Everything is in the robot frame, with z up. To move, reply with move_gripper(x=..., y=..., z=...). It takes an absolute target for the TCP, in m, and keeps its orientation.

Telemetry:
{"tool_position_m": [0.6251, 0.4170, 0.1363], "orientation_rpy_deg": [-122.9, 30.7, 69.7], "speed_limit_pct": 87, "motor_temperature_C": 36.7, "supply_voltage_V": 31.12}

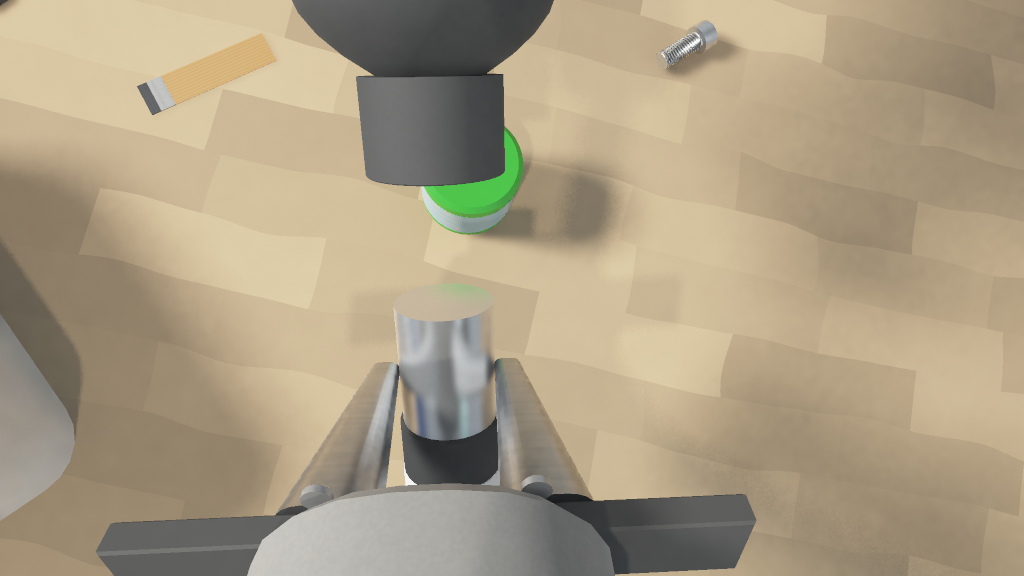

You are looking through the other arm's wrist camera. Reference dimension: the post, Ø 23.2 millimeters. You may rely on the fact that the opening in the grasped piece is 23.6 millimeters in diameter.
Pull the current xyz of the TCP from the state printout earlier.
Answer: [0.6251, 0.4170, 0.1363]
